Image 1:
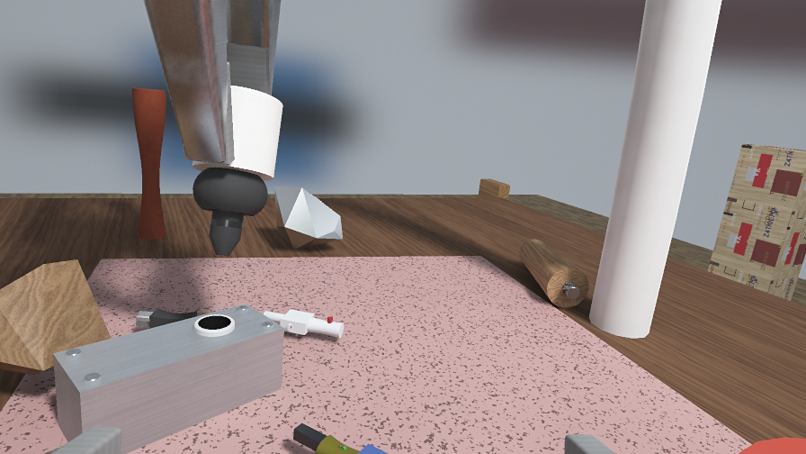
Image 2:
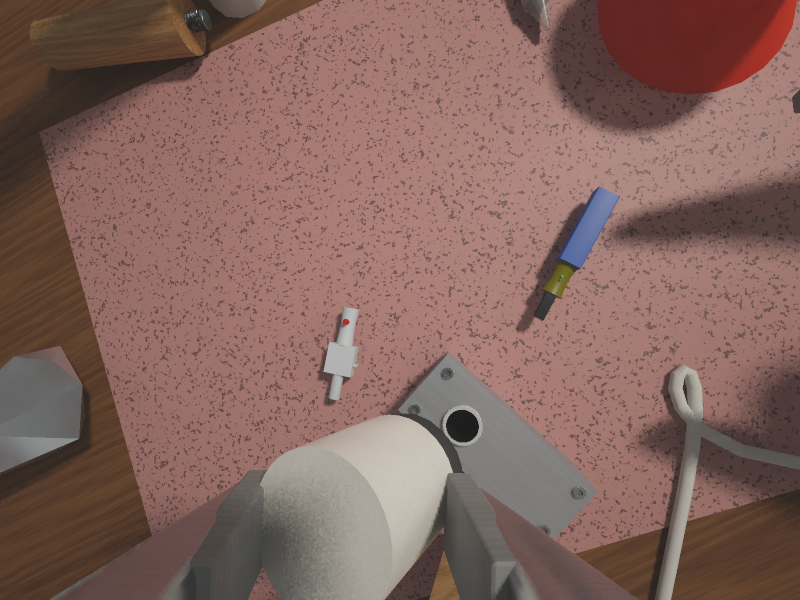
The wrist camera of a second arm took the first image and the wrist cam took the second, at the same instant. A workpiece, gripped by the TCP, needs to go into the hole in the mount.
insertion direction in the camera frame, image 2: [0.13, 0.06, 0.99]
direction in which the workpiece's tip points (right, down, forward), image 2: [0.45, 0.05, 0.89]
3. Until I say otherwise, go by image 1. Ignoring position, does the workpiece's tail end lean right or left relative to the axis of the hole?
right
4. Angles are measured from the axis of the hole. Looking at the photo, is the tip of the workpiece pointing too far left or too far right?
It's pointing too far left.
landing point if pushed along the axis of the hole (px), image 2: [445, 424]
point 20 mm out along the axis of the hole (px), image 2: [463, 439]
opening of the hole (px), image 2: [462, 426]
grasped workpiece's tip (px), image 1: [222, 255]
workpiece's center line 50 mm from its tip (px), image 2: [372, 494]
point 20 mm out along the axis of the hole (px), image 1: [215, 281]
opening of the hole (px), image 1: [214, 322]
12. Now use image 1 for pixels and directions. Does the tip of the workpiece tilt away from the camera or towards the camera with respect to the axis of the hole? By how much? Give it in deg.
towards, 18°
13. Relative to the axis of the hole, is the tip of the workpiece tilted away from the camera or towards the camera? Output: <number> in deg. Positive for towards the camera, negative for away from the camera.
18
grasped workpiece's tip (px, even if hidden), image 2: [443, 444]
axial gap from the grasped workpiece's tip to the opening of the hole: 29.6 mm
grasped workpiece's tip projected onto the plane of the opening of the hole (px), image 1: [221, 315]
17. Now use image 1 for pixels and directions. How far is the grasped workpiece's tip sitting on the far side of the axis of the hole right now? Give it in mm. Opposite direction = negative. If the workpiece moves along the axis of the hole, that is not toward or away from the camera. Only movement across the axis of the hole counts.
6.6
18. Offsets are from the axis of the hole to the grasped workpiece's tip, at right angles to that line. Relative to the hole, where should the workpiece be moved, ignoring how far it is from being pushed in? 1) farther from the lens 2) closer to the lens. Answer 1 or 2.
2
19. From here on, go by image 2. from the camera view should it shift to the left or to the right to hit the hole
to the right
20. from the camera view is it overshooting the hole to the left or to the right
to the left
